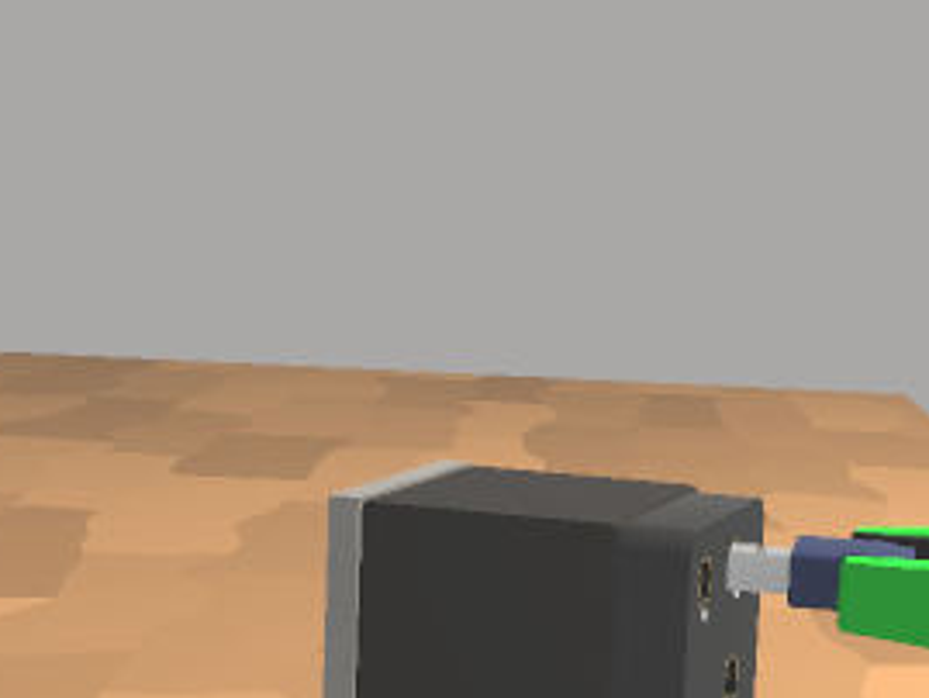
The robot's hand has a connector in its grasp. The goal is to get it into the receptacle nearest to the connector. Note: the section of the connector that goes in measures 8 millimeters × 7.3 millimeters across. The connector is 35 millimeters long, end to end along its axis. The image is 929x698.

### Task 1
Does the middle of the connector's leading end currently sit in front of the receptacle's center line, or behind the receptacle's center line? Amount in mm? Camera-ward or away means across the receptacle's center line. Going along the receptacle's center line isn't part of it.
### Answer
Unclear from this view: somewhere between 7.0 mm in front and 5.0 mm behind. I'd look again from closer, or from another side.

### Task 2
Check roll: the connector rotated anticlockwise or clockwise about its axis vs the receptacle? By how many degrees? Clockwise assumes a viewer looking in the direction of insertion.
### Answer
Can't tell exactly from this view: somewhere between 10 degrees clockwise and 29 degrees anticlockwise. I'd look again from closer, or from another side.

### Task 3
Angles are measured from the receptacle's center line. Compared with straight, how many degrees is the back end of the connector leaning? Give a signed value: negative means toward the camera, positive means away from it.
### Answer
+7°
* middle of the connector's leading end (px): [729, 565]
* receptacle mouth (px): [704, 580]
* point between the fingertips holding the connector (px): [844, 577]
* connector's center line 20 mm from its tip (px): [834, 573]
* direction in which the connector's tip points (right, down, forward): [-0.99, -0.08, 0.12]
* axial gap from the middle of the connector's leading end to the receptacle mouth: 3.8 mm
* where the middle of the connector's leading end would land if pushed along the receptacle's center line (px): [710, 563]
